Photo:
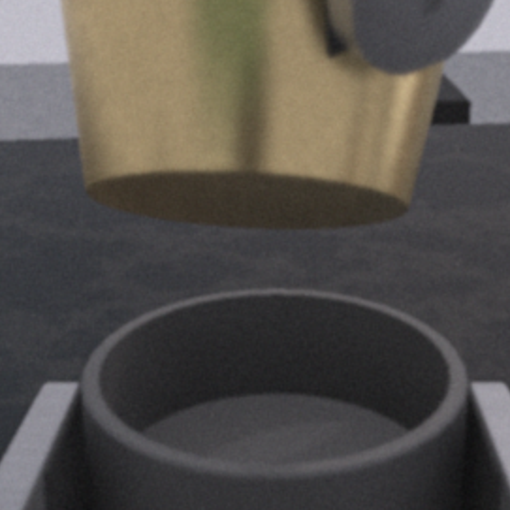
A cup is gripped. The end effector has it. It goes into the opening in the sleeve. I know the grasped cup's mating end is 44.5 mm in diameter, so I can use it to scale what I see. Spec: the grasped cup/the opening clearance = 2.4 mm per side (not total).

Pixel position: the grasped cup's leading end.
[247, 203]

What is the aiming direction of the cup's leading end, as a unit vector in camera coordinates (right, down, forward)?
[-0.05, 0.97, -0.22]

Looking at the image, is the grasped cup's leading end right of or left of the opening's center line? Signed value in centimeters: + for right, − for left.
-0.36

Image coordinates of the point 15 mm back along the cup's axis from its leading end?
[253, 99]

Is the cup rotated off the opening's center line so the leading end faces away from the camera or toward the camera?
Toward

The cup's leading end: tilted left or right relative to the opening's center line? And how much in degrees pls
3° left

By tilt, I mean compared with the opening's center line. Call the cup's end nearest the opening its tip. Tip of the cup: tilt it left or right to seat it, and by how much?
Right by 3°

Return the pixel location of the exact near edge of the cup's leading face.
[251, 171]

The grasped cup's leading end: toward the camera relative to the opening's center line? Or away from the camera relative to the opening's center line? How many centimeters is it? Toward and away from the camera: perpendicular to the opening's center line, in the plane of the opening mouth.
0.47 cm away

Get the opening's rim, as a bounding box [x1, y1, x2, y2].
[98, 294, 450, 463]

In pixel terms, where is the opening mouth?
[274, 366]

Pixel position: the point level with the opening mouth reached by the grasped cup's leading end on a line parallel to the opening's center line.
[249, 351]

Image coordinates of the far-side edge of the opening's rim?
[272, 294]

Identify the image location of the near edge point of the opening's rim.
[277, 464]

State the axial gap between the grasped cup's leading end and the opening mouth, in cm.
2.26
